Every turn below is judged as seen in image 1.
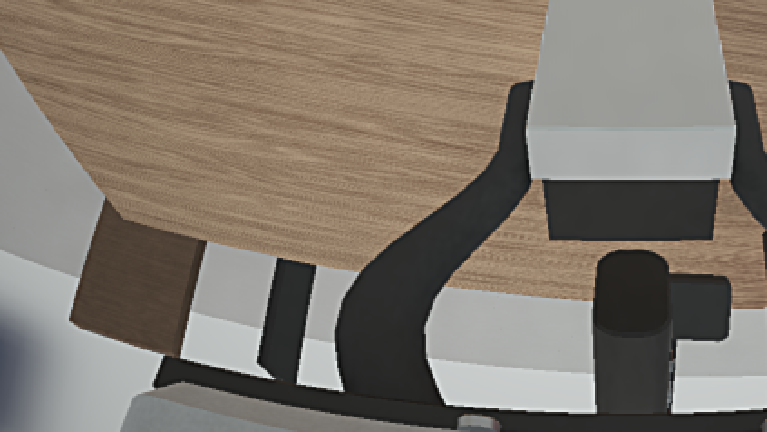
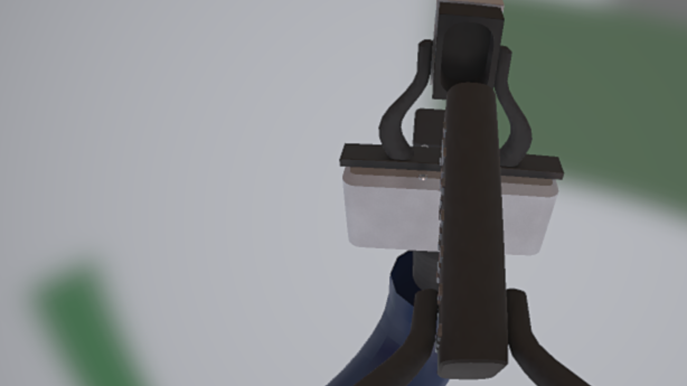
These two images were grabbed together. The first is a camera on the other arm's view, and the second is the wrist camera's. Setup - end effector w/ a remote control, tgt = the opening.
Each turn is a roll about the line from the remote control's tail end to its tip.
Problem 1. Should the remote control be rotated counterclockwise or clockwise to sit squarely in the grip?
clockwise
